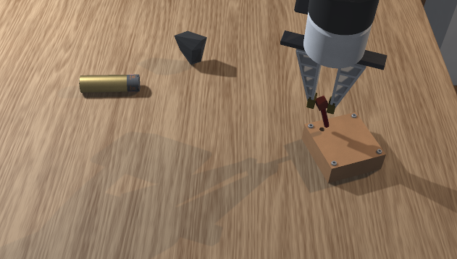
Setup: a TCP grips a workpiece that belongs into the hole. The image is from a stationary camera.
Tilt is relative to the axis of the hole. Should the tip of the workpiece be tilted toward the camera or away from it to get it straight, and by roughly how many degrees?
Toward the camera, 9°

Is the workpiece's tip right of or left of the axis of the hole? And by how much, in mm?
Right, 4 mm

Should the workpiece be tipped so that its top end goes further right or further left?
right

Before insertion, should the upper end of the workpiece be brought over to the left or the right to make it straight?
right

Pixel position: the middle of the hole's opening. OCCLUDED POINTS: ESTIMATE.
x=322, y=129

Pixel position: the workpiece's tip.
x=326, y=125

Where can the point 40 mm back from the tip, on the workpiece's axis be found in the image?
x=321, y=102

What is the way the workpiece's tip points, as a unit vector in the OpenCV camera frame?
[0.24, 0.64, 0.73]

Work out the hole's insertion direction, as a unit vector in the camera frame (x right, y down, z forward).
[-0.07, 0.72, 0.69]

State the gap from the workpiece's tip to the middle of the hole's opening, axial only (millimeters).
8 mm

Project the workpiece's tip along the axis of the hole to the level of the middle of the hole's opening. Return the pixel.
x=325, y=130
